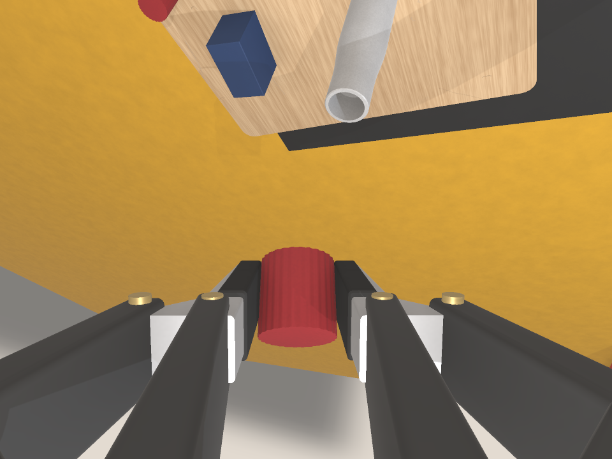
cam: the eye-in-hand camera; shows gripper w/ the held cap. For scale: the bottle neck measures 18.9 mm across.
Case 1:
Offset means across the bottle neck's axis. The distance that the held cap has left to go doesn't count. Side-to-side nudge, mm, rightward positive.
2 mm
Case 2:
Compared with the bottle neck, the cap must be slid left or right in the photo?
Right
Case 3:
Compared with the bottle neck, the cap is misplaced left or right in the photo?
Left
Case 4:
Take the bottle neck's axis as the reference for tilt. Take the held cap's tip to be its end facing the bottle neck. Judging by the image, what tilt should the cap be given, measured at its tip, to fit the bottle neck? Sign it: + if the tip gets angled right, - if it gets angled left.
14°
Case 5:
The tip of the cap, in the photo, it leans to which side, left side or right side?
left
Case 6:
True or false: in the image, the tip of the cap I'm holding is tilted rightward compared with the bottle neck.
False
